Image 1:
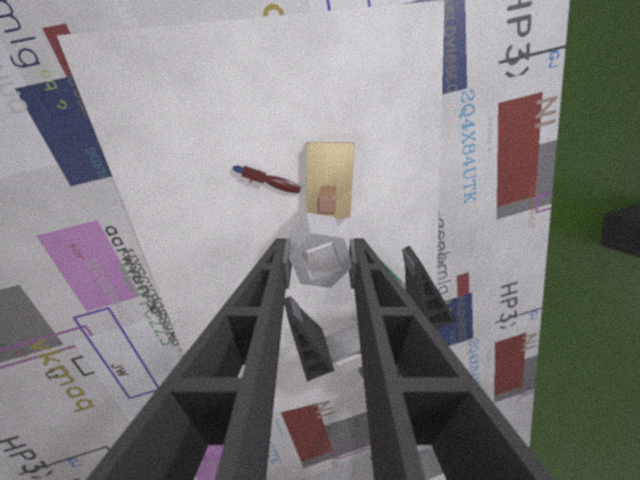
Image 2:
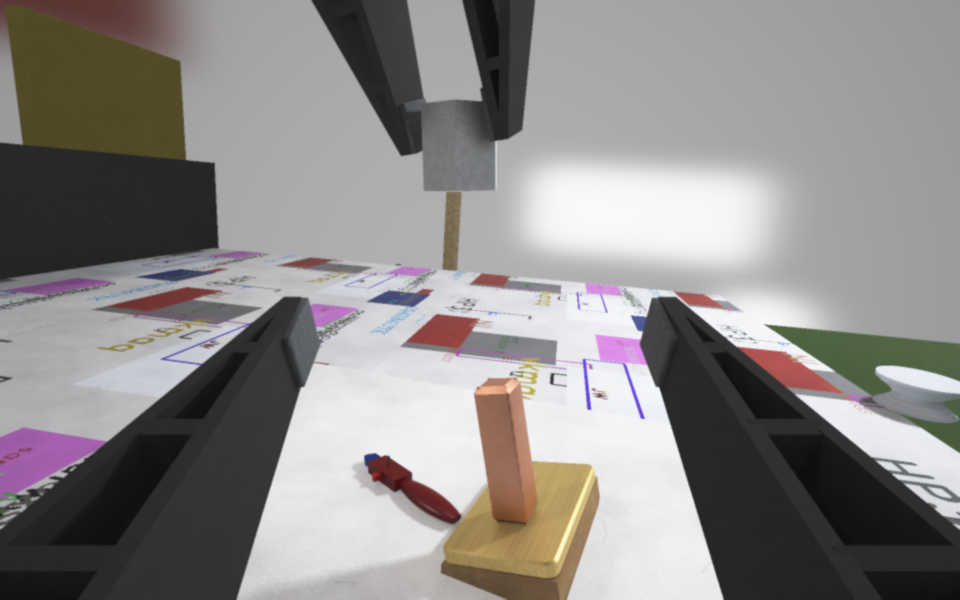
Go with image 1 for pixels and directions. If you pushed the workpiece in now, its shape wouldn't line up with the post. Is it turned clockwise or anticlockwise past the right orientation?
It's turned anticlockwise past it.

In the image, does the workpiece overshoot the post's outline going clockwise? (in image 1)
No.

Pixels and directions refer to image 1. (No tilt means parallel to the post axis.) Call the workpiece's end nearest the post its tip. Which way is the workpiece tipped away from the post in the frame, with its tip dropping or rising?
rising

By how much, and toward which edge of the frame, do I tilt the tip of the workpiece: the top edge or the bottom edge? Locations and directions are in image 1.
3° toward the bottom edge

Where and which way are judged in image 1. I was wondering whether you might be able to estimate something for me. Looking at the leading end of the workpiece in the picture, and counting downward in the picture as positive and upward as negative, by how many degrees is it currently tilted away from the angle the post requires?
-3°

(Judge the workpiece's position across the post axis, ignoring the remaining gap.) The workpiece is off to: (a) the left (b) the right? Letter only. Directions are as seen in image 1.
a

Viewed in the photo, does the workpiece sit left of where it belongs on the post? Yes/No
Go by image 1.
Yes

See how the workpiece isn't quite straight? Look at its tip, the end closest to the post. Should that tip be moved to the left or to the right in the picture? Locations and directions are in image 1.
Right

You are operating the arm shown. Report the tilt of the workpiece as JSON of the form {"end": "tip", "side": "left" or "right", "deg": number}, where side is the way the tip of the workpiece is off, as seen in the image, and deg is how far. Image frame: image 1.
{"end": "tip", "side": "left", "deg": 10}
